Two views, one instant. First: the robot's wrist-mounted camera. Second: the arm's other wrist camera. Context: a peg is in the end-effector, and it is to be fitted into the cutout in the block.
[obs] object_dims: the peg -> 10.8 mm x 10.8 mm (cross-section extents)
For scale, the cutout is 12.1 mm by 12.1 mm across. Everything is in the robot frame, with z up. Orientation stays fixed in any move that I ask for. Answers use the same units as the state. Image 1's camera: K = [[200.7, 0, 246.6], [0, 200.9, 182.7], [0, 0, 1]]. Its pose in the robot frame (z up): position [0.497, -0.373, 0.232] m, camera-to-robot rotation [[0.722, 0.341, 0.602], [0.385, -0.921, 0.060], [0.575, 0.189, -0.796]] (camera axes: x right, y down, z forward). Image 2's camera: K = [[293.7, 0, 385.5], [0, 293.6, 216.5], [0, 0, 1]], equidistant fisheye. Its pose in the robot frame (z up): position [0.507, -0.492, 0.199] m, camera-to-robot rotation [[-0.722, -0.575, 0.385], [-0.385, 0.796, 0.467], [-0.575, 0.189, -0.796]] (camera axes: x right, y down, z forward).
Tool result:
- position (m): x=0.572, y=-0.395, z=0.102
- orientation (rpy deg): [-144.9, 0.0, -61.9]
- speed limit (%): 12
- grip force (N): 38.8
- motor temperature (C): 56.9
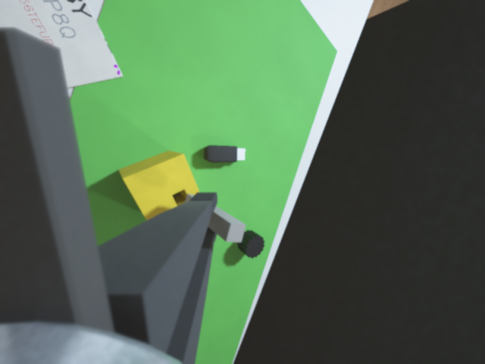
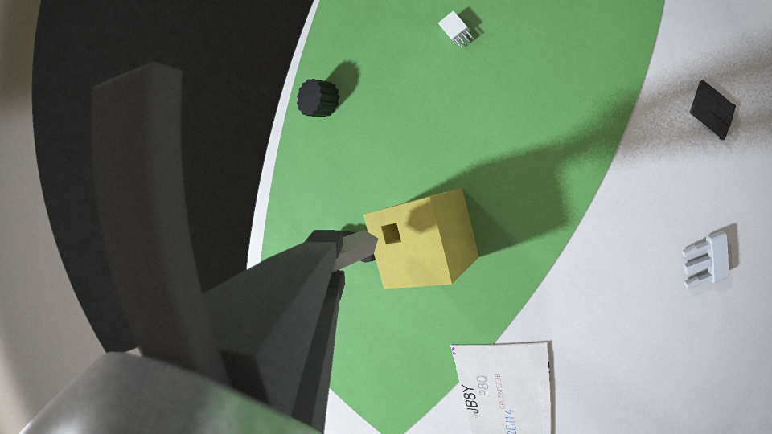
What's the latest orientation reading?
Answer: [-144.9, 0.0, -61.9]
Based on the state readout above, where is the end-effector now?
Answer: x=0.572, y=-0.395, z=0.102
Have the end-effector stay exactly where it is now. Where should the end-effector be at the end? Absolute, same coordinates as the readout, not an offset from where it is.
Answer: x=0.572, y=-0.395, z=0.102
